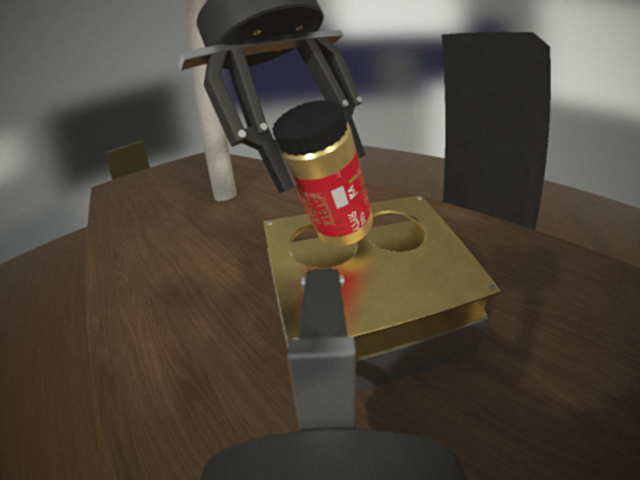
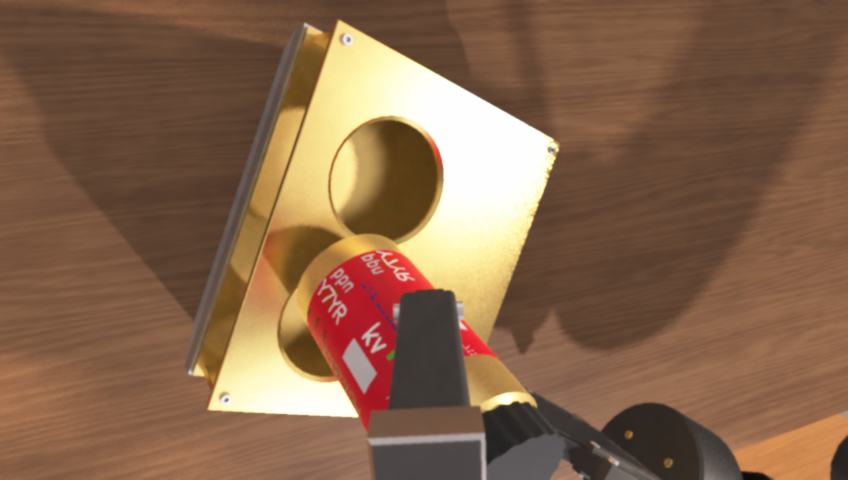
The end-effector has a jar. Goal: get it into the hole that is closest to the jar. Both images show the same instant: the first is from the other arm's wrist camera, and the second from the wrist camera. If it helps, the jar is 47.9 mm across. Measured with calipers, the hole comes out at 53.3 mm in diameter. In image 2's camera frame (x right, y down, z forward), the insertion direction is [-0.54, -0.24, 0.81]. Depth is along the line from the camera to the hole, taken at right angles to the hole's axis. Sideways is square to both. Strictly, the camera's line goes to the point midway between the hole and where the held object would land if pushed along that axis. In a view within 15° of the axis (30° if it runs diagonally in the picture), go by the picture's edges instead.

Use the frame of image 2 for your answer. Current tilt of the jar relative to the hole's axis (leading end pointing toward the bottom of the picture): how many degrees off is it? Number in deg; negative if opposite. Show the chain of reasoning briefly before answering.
Leading end at (351, 281)
30 mm back along its center line: (384, 327)
If it were straight, that would be at (386, 306)
The difference has a component of 17.5 px toward the bottom of the picture
At about 2.74 px/mm, that's 17.5 / 2.74 = 6.4 mm
Its back end leans asin(6.4 / 30) = 12° that way, so its leading end points toward the top of the picture
Answer: -12

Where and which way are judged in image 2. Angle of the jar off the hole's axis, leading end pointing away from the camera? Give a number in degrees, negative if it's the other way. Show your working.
If it were straight, the jar would be seen about 32° from end-on
It's seen about 45° from end-on
Its back end leans 45 - 32 = 13° further from the camera, so its leading end points nearer to the camera
Answer: -13

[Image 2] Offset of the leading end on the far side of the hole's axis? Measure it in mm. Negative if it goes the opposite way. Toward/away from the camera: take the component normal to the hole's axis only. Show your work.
Image 2: leading end at (351, 281), hole at (341, 322)
Image 1: leading end at (344, 224), hole at (322, 243)
Let g be the gap along the axis, d the offset away from image 2's camera, and s the offset downward in image 2
s ≈ -15.9 mm
In image 2 it looks -8.5 mm out along the axis: 0.55 g + 0.83 d + 0.05 s = -8.5
In image 1 it looks 15.3 mm out along the axis: 0.76 g - 0.64 d + 0.12 s = 15.3
Solving: g = 9.5 mm, d = -15.6 mm
Answer: -15.6
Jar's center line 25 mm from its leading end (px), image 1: (337, 203)
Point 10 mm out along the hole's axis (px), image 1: (322, 233)
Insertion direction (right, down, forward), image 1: [0.03, 0.76, 0.65]
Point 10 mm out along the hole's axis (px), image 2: (351, 331)
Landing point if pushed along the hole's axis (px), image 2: (341, 274)
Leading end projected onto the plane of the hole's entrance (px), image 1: (344, 232)
